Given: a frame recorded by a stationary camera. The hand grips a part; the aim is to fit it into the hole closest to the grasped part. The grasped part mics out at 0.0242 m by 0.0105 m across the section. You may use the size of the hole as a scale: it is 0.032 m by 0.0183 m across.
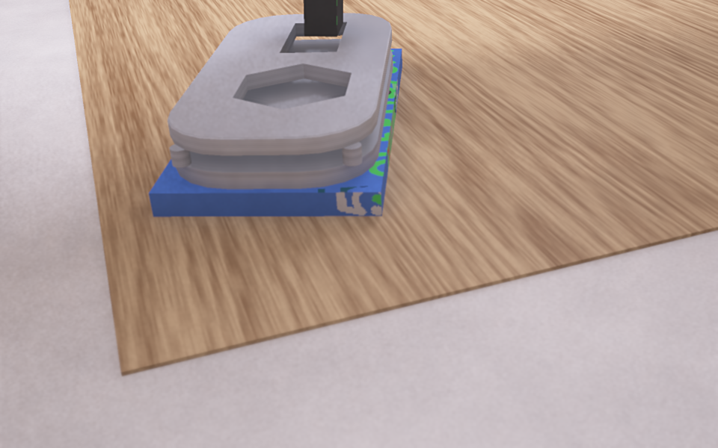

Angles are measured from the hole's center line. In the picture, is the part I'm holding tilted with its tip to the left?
Yes

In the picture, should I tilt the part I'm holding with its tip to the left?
No

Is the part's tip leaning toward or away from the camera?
It's leaning toward the camera.

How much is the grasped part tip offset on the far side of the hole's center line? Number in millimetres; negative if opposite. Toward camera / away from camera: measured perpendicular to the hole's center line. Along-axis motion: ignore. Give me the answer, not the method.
1

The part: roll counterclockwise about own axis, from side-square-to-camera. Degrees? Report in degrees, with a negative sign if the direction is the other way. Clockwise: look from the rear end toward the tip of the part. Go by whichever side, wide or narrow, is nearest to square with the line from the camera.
-6

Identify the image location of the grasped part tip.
[324, 29]

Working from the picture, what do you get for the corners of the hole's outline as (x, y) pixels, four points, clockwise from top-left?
[295, 23], [347, 21], [336, 51], [279, 53]

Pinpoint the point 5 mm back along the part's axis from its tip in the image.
[324, 14]

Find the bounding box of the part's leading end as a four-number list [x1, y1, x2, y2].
[304, 22, 343, 37]

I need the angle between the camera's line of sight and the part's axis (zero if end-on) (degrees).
80 degrees

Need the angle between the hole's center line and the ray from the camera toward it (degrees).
73 degrees

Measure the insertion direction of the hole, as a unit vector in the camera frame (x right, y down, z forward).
[0.05, 0.87, 0.49]

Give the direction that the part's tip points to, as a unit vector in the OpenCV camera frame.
[0.00, 0.92, 0.40]

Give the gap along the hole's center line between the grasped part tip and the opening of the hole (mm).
2 mm

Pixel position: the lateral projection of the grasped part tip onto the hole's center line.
[314, 31]

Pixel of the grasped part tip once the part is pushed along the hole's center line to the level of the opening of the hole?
[324, 34]
